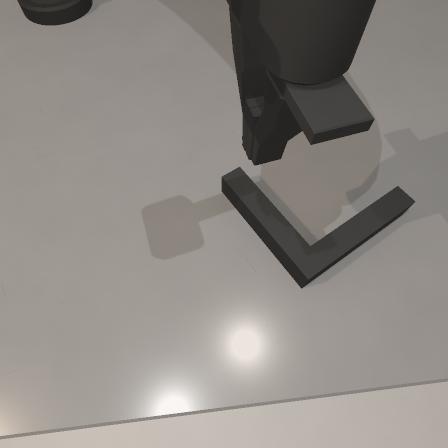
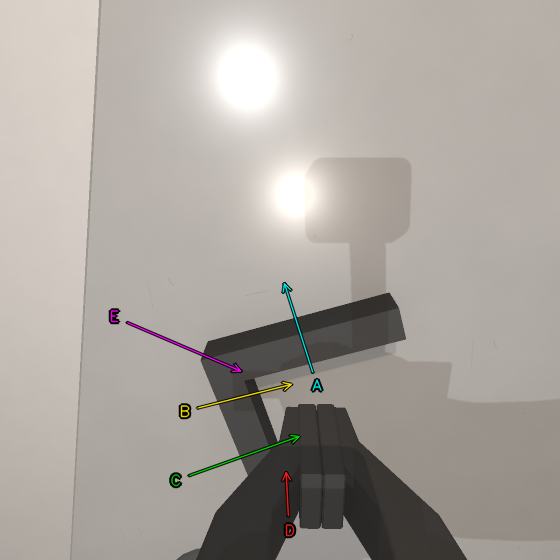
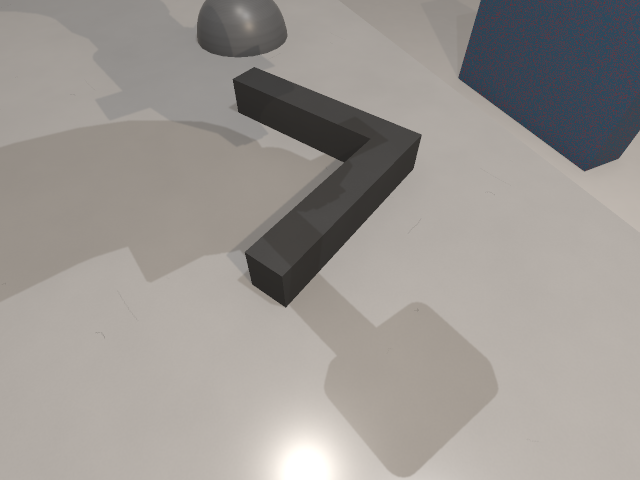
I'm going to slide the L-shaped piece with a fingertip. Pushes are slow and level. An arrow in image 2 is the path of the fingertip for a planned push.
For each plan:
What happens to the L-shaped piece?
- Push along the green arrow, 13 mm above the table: It slides, and turns counterclockwise by about 30° (seen from above).
